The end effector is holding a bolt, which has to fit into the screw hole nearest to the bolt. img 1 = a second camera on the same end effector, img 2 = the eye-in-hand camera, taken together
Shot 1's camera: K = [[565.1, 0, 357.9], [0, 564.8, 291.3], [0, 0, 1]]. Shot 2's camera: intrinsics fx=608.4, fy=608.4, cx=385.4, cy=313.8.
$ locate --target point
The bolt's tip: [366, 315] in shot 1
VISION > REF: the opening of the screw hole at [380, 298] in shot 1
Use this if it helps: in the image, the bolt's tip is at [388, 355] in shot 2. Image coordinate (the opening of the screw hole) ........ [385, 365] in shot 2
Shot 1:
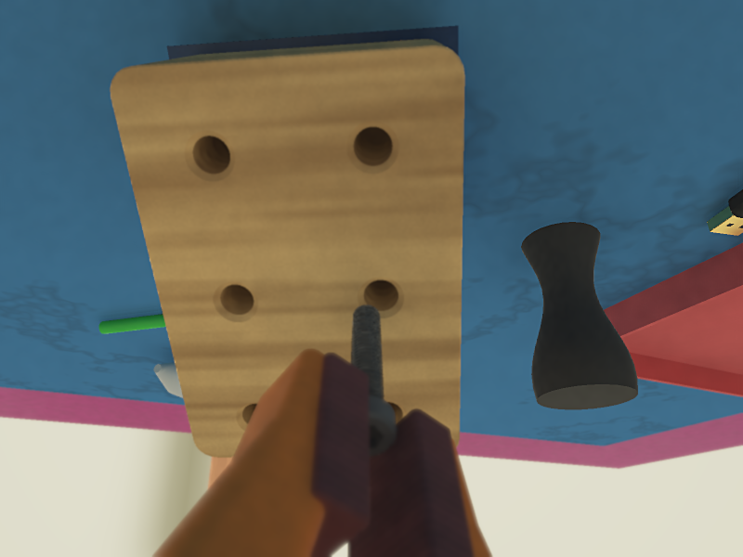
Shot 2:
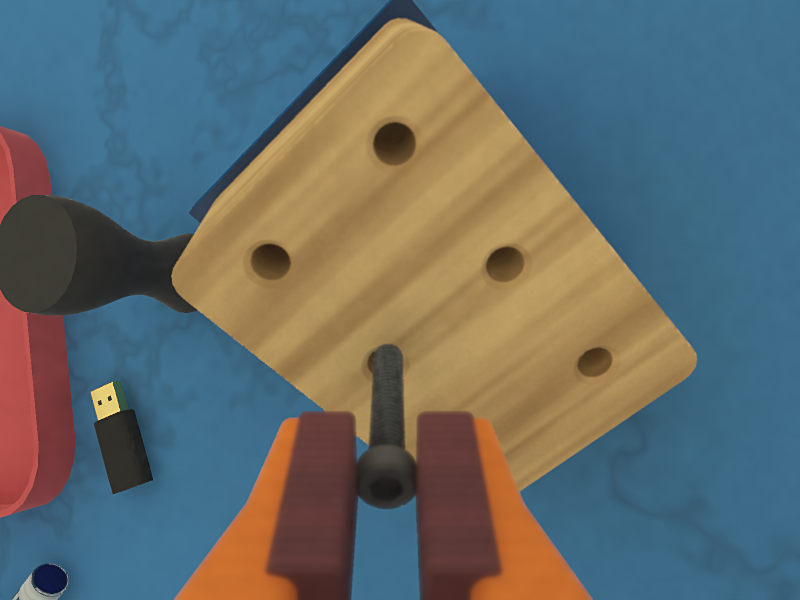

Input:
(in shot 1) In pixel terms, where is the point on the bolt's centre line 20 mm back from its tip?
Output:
[366, 371]
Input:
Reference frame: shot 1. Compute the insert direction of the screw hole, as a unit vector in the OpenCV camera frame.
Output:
[0.07, -0.43, 0.90]
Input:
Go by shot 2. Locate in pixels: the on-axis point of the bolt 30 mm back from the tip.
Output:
[386, 455]
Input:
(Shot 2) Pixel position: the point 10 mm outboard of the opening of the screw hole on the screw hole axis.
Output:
[388, 393]
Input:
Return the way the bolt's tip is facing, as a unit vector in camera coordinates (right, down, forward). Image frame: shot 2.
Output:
[0.01, -0.47, 0.88]
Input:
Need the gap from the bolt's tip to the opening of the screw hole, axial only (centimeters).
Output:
0.27 cm
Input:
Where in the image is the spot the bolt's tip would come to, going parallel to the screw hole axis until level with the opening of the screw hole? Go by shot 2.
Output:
[387, 348]
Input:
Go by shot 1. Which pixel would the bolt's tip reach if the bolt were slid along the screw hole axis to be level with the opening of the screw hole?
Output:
[367, 310]
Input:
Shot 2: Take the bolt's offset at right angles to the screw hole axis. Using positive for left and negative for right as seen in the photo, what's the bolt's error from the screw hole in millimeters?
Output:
-0.8 mm
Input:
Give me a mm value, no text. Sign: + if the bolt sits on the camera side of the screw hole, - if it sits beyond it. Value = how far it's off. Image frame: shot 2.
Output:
4.2
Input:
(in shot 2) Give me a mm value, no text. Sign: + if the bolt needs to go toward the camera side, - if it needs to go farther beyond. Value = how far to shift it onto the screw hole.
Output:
-4.2
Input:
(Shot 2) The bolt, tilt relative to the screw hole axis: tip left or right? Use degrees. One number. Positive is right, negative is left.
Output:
4
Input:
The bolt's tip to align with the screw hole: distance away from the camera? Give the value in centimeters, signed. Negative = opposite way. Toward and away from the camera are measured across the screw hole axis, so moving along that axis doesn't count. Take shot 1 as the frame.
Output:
-0.32
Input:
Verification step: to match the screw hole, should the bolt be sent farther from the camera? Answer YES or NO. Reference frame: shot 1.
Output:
NO
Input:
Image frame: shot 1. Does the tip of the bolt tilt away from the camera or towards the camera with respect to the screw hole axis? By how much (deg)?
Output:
towards, 2 degrees
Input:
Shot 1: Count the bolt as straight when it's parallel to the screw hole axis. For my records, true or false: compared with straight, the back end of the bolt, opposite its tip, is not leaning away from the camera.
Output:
False
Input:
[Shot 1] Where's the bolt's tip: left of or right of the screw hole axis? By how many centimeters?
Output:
left, 0.27 cm
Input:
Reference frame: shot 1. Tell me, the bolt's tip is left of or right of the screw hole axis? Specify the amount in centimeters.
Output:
left, 0.27 cm
